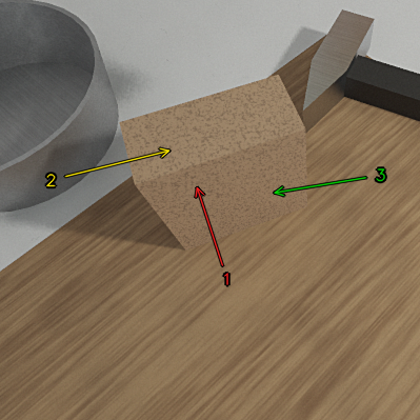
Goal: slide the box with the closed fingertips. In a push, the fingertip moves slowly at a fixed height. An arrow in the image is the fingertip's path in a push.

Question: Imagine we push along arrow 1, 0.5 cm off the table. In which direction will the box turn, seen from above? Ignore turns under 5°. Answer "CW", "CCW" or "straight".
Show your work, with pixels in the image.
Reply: The push goes from (222, 265) to (197, 187).
In the image, it goes mostly up.
The center of mass is at (227, 171). Projected to the push's height, it's at (238, 200).
The push's line passes left of the center of mass.
Pushing up, left of the center of mass, turns it clockwise.
Answer: CW
